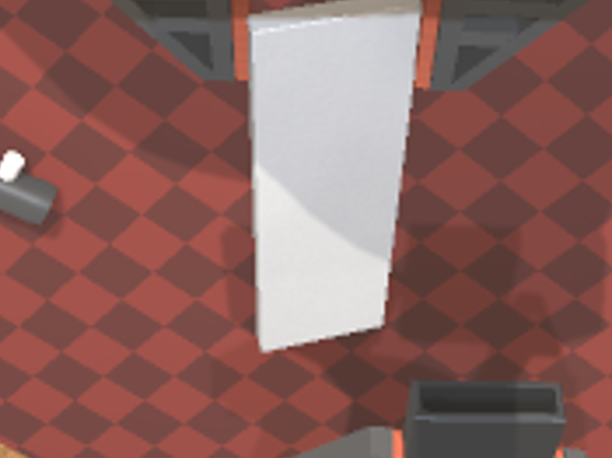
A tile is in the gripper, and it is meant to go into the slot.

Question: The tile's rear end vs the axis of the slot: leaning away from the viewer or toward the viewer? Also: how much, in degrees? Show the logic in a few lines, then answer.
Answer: Tip at (320, 331)
50 mm back along its center line: (328, 157)
If it were straight, that would be at (331, 126)
The difference has a component of 29.1 px toward the viewer
At about 5.64 px/mm, that's 29.1 / 5.64 = 5.2 mm
Its rear end leans asin(5.2 / 50) = 6° that way, so its tip points away from the viewer
Answer: Toward, 6°
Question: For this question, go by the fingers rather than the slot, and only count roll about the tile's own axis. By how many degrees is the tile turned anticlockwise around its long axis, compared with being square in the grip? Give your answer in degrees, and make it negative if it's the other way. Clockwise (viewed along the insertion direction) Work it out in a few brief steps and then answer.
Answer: Across its tip, its midline runs from (259, 344) to (380, 318)
Square in the fingers, that would run from (258, 329) to (382, 334)
So it's rolled about 16° anticlockwise
Answer: 16
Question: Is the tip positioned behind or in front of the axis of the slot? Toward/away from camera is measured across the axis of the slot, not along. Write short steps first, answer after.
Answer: Tip at (320, 331), slot at (488, 399)
Gap along the axis ≈ 1.9 mm
Pushed straight in, it lands at (320, 338)
Its miss has a component of 35.5 px away from the viewer
Scale that way ≈ 5.38 px/mm
Offset = 35.5 / 5.38 = 6.6 mm
Answer: Behind
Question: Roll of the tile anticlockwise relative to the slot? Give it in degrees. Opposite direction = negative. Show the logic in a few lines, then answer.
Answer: Across its tip, its midline runs from (259, 344) to (380, 318)
Matched to the slot, that would run from (258, 330) to (382, 332)
So it's rolled about 15° anticlockwise
Answer: 15
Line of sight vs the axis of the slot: 31°
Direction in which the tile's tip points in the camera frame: [-0.06, 0.62, 0.78]
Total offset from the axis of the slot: 29.1 mm
